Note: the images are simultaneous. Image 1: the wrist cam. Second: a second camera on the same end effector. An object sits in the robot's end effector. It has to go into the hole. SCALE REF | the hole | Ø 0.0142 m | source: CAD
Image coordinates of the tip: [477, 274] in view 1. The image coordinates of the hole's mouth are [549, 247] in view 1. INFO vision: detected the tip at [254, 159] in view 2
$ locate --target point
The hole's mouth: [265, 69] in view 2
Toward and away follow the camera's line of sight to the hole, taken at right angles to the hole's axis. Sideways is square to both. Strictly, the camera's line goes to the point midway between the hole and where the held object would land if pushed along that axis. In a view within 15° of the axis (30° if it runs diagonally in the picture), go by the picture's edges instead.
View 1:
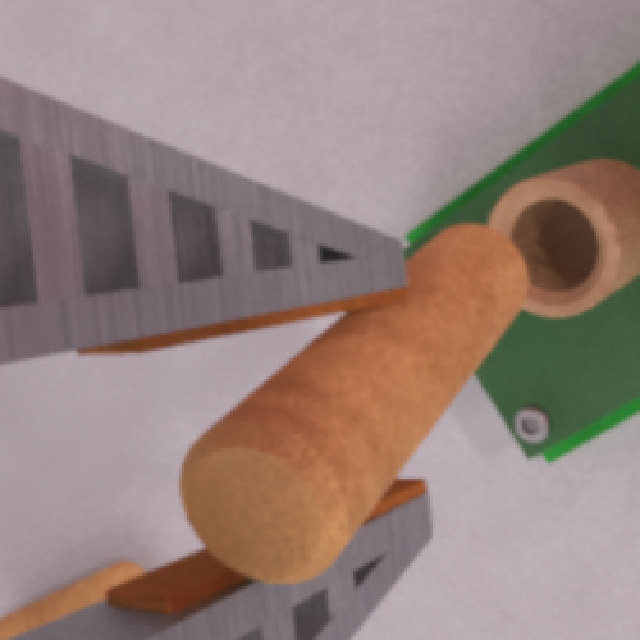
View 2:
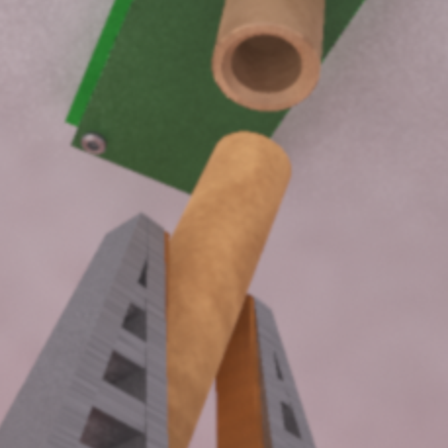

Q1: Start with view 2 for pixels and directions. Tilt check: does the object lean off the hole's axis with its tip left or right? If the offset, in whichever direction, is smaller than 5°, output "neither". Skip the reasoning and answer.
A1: right
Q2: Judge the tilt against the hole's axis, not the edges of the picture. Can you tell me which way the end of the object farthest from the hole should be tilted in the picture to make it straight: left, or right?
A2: Right
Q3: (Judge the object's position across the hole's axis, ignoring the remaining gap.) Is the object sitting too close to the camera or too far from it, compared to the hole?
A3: Too far
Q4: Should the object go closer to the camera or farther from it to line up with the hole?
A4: Closer
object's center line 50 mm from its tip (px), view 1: [294, 470]
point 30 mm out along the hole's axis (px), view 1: [456, 292]
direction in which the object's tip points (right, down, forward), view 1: [0.23, -0.29, 0.93]
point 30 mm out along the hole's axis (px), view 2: [250, 174]
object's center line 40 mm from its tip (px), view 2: [175, 339]
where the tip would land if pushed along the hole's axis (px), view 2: [266, 74]
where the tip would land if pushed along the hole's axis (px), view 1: [551, 240]
